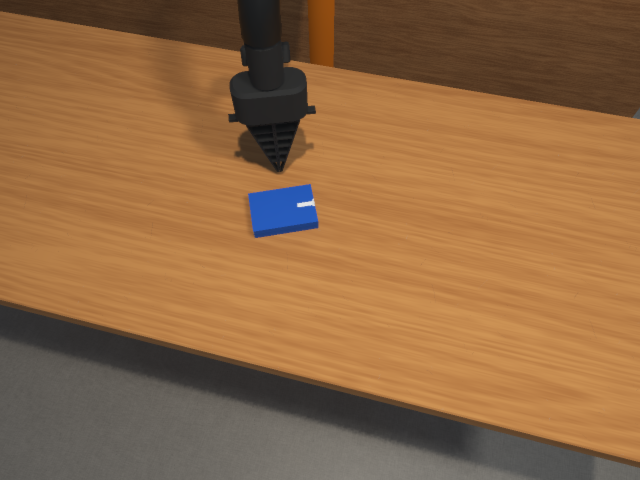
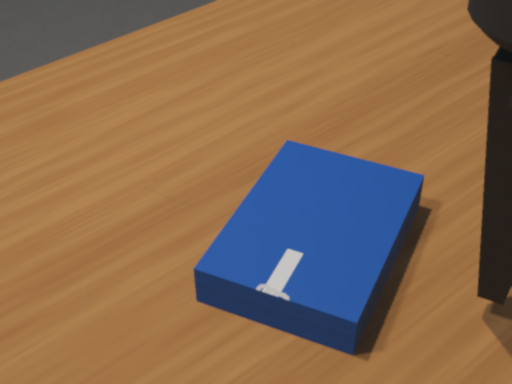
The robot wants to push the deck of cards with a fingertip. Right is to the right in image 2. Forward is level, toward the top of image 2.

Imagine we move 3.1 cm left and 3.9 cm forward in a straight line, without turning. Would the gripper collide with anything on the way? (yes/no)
yes
